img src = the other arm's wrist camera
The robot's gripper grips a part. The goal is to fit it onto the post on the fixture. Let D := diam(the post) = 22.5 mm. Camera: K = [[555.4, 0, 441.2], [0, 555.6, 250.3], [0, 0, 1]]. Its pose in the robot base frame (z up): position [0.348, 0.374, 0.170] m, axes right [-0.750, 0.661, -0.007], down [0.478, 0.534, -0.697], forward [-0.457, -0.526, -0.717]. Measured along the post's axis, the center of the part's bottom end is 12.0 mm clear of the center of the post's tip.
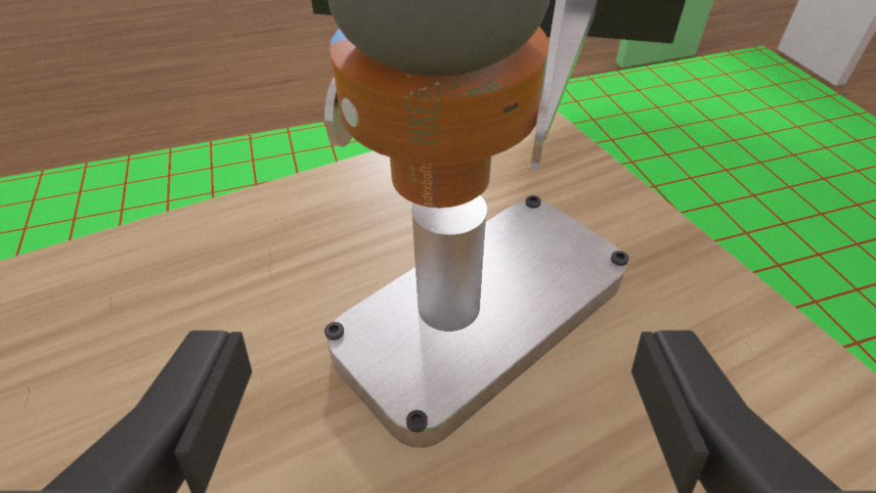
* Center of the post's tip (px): x=449, y=208
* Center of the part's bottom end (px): x=440, y=176
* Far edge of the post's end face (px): x=448, y=184
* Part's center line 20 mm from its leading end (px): x=440, y=115
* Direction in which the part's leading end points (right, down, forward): [0.01, 0.70, 0.72]
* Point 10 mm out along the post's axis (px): x=449, y=182
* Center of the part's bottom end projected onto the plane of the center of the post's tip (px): x=441, y=208
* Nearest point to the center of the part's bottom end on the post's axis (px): x=449, y=176
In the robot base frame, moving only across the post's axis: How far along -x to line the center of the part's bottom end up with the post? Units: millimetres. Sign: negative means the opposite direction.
1.7
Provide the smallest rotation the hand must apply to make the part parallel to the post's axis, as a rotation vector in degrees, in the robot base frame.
[0, 0, 0]
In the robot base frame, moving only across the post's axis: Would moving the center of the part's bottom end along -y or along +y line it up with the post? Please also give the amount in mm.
1.7 mm +y
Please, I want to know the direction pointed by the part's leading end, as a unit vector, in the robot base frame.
[0.00, 0.00, -1.00]
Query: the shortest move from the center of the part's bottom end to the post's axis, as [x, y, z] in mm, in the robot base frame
[-1.7, 1.7, 0.0]
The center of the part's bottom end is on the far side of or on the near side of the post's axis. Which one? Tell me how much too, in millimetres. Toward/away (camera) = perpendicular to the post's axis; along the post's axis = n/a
0.2 mm to the far side
